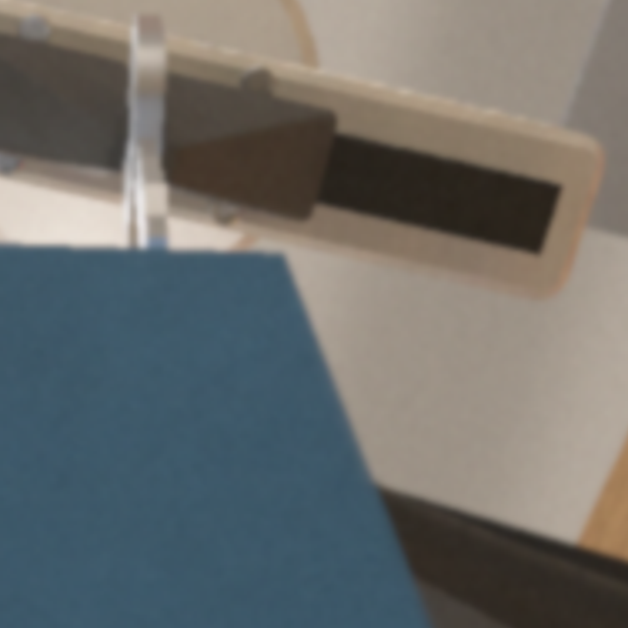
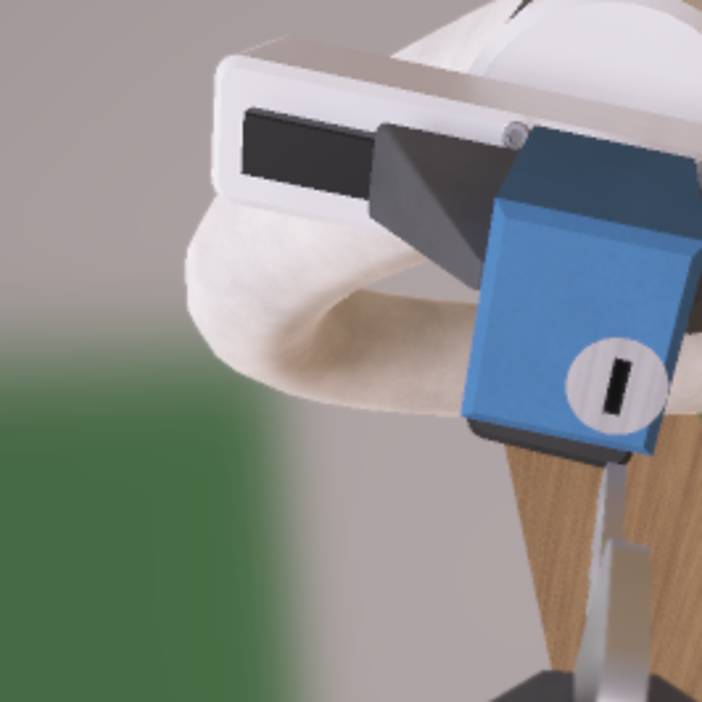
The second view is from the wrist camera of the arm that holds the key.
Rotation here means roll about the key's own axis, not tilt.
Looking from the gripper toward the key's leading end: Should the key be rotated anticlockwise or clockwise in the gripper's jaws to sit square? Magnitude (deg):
Anticlockwise, 11°
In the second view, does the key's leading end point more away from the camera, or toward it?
Away
